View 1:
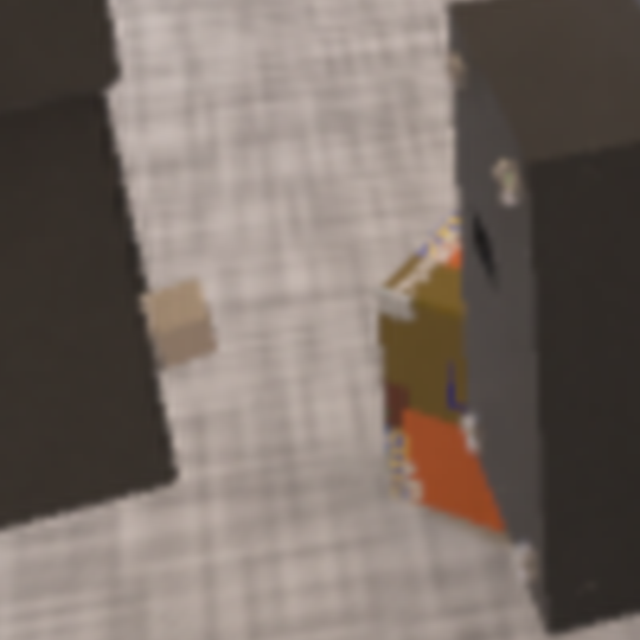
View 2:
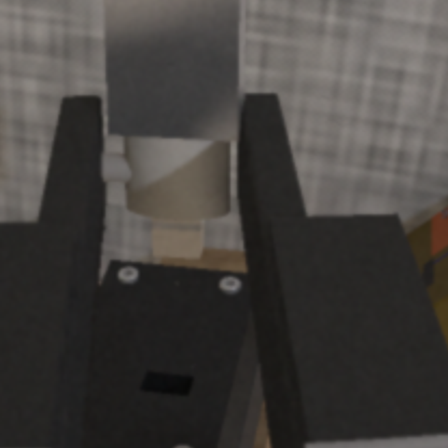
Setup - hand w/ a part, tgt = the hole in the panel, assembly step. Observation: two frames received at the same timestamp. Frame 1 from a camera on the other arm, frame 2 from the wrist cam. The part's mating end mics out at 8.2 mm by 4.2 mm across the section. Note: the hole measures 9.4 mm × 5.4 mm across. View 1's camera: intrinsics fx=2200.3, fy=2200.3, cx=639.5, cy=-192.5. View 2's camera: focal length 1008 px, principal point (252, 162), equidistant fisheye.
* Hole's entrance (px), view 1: (483, 247)
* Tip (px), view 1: (208, 313)
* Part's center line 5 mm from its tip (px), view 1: (161, 329)
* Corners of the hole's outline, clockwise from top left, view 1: (471, 202), (493, 251), (495, 294), (473, 244)
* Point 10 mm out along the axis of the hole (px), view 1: (391, 266)
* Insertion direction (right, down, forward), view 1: [0.95, -0.14, 0.28]
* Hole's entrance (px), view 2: (167, 383)
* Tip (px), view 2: (178, 251)
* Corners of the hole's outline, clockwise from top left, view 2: (146, 370), (194, 376), (188, 396), (139, 390)
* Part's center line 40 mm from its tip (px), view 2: (176, 25)
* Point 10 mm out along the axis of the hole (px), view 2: (163, 344)
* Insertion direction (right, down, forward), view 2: [0.01, 0.84, 0.54]
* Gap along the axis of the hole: 28.9 mm
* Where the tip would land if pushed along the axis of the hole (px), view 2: (186, 372)
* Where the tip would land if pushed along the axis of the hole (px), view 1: (477, 259)
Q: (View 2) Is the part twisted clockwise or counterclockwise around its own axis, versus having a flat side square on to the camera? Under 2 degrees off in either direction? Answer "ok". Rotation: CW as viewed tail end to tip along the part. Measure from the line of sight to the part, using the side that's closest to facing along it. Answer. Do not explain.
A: Clockwise
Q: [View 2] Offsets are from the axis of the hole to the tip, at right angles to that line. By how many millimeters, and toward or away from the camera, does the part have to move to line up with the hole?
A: 2.6 mm toward the camera.
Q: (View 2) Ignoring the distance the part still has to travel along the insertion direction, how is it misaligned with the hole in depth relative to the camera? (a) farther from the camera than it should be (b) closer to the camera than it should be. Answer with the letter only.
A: a
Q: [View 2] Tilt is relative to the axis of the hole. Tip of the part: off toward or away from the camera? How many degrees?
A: Toward, 9°
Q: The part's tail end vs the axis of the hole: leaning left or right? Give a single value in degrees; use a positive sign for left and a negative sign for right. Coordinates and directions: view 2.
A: -3
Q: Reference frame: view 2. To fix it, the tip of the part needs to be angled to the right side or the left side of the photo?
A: It needs to be angled to the right side.
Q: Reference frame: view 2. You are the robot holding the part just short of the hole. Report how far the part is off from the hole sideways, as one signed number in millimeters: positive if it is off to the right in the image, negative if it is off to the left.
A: +3.9 mm
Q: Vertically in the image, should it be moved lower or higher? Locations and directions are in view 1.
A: Higher
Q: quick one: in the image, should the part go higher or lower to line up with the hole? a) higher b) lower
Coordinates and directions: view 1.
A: a
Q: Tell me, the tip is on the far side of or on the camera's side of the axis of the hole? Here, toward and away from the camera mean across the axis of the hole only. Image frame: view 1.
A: Far side
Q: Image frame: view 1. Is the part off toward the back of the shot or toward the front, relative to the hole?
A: Toward the back
